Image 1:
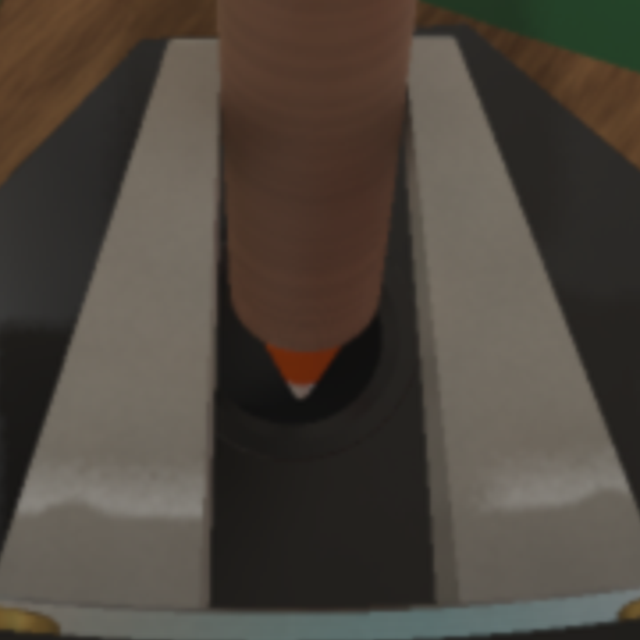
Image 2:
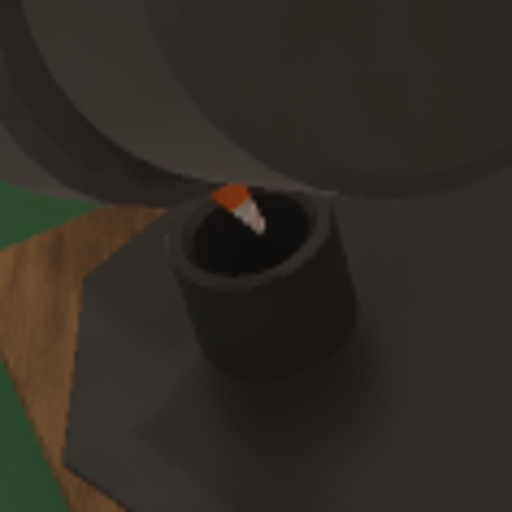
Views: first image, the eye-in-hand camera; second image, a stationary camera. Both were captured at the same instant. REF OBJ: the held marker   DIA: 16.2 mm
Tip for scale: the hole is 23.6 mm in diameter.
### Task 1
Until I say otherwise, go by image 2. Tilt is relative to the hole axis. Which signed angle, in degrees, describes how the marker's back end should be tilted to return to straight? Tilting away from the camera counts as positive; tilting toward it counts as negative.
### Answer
-24.0°

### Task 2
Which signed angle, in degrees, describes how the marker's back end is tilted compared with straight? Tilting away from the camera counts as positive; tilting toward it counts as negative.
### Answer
+24.0°

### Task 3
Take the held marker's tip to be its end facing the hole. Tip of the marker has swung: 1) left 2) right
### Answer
2

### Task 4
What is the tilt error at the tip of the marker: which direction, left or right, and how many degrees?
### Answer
Right, 22.7°

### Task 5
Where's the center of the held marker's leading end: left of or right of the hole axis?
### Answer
Right

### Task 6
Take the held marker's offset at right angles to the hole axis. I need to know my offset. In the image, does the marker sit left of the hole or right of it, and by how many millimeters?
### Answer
Right of it, 2.5 mm

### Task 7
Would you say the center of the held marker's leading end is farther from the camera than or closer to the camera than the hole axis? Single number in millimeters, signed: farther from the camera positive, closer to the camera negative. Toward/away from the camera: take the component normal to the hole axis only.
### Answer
-6.1

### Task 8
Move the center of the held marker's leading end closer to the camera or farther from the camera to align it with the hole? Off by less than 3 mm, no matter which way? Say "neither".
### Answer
Farther
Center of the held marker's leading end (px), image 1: (300, 392)
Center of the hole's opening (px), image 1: (298, 340)
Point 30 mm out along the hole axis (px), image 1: (360, 358)
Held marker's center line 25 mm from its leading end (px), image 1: (304, 303)
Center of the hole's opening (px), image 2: (248, 227)
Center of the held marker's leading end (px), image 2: (263, 229)
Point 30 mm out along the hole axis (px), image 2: (212, 109)
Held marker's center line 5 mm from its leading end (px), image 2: (246, 210)
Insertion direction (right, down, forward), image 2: [0.27, 0.61, 0.74]
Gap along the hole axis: 3.6 mm
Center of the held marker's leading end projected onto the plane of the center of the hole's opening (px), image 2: (267, 243)
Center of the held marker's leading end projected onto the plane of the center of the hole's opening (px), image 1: (294, 389)

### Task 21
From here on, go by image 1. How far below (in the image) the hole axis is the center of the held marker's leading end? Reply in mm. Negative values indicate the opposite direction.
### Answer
6.6

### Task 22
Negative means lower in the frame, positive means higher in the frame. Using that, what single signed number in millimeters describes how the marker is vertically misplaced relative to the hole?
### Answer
-6.6 mm
